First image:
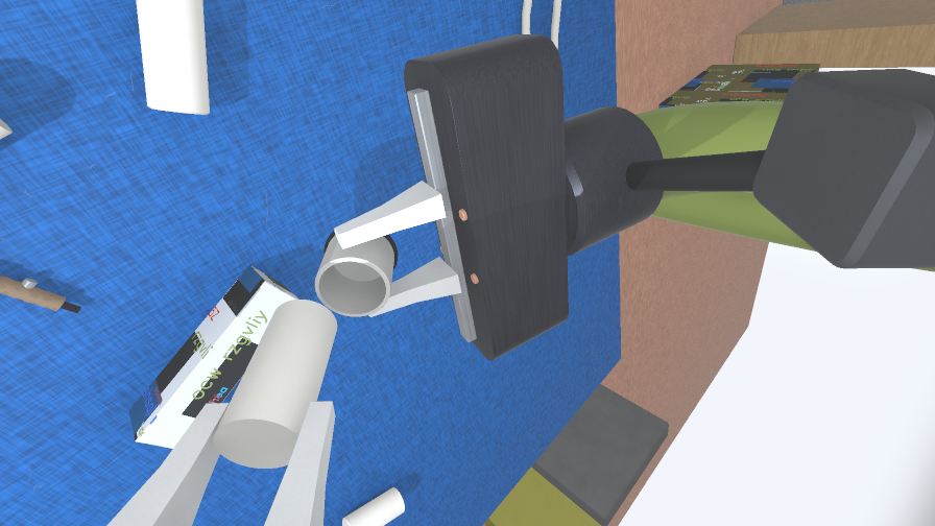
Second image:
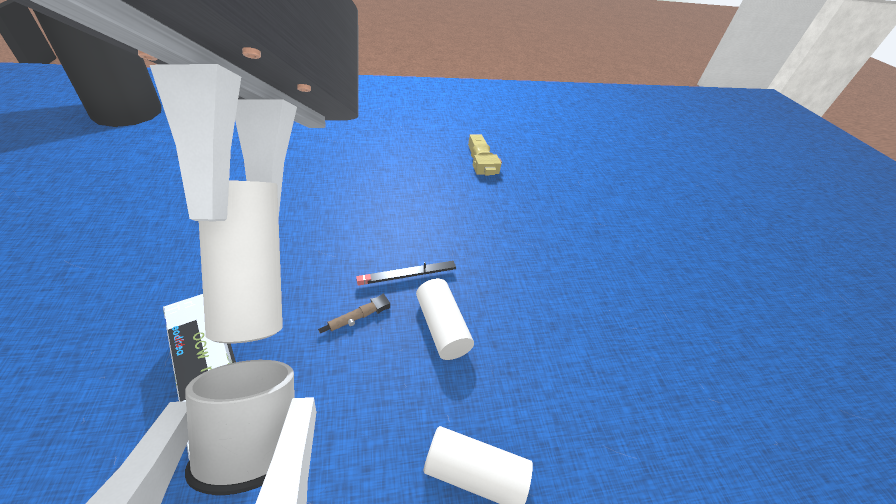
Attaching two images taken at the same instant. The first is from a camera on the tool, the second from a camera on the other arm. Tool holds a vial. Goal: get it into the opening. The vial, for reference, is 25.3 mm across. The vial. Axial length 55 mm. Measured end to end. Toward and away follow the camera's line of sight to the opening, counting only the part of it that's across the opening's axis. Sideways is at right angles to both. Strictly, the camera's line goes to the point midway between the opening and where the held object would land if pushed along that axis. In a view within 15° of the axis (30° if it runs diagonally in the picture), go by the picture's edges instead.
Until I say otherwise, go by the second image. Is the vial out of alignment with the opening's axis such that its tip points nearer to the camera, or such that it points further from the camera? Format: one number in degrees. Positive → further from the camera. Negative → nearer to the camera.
-1
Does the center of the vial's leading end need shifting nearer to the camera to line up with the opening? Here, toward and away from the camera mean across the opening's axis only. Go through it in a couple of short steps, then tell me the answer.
The second image: tip at x=245, y=332, opening at x=242, y=378
The first image: tip at x=306, y=321, opening at x=352, y=289
Let g be the gap along the axis, d the offset away from the second image's camera, and s the offset to the right in the second image
s ≈ 1.6 mm
In the second image it looks 16.0 mm out along the axis: 0.92 g + 0.39 d = 16.0
In the first image it looks -14.9 mm across the axis (right is positive): -0.64 d - 0.76 s = -14.9
Solving: g = 8.3 mm, d = 21.4 mm
=> Yes
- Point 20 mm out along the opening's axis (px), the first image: x=344, y=320
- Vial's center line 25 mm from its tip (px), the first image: x=288, y=368
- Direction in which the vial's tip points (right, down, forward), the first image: [-0.07, -0.56, 0.83]
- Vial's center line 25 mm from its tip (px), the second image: x=242, y=266
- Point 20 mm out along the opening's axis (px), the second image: x=239, y=318
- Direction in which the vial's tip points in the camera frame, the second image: [-0.01, 0.99, 0.11]
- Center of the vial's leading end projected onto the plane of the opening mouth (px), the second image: x=246, y=354
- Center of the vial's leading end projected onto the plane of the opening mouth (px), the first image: x=310, y=308
